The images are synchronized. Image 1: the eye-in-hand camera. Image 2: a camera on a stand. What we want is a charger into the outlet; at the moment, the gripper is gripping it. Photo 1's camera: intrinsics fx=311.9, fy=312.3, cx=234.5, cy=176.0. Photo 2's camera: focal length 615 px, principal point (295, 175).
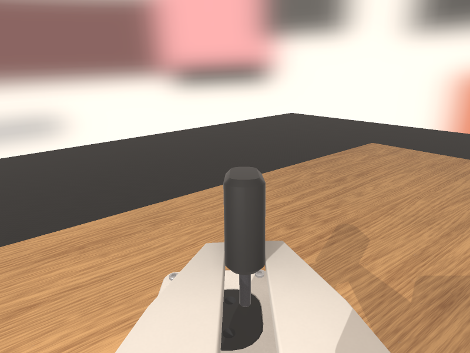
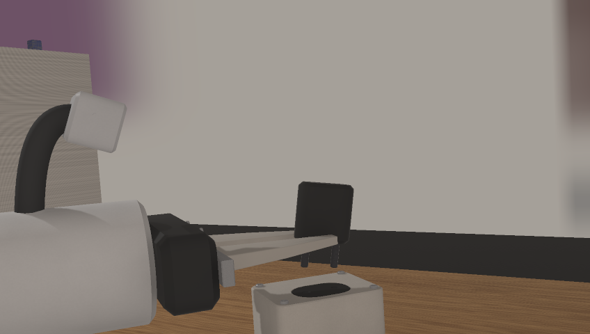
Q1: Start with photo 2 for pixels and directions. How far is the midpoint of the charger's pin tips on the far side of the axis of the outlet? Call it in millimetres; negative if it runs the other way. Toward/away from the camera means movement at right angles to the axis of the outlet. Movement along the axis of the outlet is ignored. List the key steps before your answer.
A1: Photo 2: tip at (319, 267), outlet at (320, 289)
Photo 1: tip at (244, 291), outlet at (229, 315)
Let g be the gap along the axis, d the offset away from photo 2's camera, and s the offset to the right in photo 2
s ≈ -0.2 mm
In photo 2 it looks 13.0 mm out along the axis: 0.97 g + 0.25 d = 13.0
In photo 1 it looks 6.8 mm across the axis (right is positive): -0.89 d + 0.45 s = 6.8
Solving: g = 15.4 mm, d = -7.7 mm
Final answer: -7.7

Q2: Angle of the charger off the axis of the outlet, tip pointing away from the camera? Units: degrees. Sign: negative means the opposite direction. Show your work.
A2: If it were straight, the charger would be seen about 78° from end-on
It's seen about 79° from end-on
Its tail end leans 79 - 78 = 1° farther from the camera, so its tip points closer to the camera
Final answer: -1

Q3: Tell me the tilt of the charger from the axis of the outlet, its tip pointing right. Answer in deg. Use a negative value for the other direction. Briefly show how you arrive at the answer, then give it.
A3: Tip at (319, 267)
30 mm back along its center line: (323, 216)
If it were straight, that would be at (315, 216)
The difference has a component of 7.9 px right
At about 1.71 px/mm, that's 7.9 / 1.71 = 4.6 mm
Its tail end leans asin(4.6 / 30) = 9° that way, so its tip points left
Final answer: -9
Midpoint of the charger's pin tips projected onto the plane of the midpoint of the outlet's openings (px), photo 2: (320, 293)
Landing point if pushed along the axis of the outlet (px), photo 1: (245, 320)
